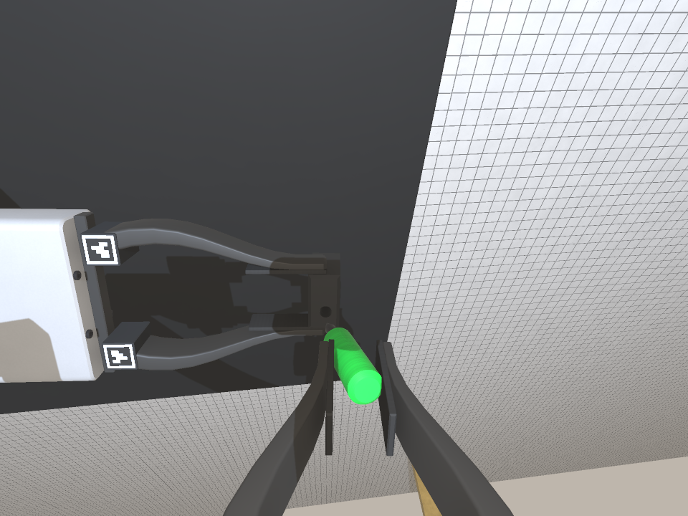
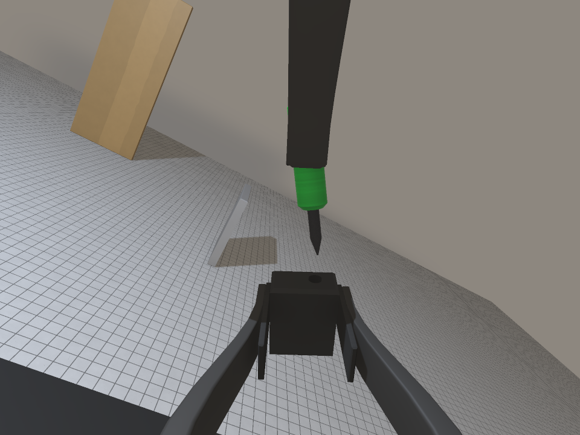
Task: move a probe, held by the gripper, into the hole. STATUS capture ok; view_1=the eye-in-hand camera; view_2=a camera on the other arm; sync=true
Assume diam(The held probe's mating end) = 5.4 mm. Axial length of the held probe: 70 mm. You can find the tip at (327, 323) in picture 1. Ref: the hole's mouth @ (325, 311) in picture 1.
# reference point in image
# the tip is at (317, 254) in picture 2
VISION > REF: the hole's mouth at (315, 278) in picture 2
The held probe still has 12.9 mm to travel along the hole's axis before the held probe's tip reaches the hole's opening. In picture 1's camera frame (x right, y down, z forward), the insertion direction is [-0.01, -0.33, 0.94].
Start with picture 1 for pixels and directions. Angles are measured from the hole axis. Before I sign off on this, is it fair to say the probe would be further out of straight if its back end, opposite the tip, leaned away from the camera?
No

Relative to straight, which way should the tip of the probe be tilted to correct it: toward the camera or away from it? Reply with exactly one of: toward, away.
toward

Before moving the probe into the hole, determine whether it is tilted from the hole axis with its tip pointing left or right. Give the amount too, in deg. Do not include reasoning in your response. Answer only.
left, 13.0°

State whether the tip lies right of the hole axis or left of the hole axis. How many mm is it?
right, 1.2 mm

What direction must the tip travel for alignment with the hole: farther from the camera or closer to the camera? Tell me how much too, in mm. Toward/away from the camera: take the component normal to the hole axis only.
closer, 0.4 mm

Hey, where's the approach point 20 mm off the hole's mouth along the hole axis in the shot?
(324, 329)

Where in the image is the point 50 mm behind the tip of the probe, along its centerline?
(352, 365)

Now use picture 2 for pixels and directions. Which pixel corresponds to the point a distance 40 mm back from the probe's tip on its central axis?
(309, 170)

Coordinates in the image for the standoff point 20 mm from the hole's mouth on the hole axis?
(317, 242)

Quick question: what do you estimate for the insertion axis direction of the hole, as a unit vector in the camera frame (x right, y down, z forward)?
[-0.03, 0.91, 0.41]

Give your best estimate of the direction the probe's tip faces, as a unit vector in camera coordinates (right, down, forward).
[0.11, 0.98, 0.19]

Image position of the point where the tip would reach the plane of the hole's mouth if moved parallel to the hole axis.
(315, 277)

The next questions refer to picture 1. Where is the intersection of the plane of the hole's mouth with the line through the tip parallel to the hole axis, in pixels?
(327, 312)

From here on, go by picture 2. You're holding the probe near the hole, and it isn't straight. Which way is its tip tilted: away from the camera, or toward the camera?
toward

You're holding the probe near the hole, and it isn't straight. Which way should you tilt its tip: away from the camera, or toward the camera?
away
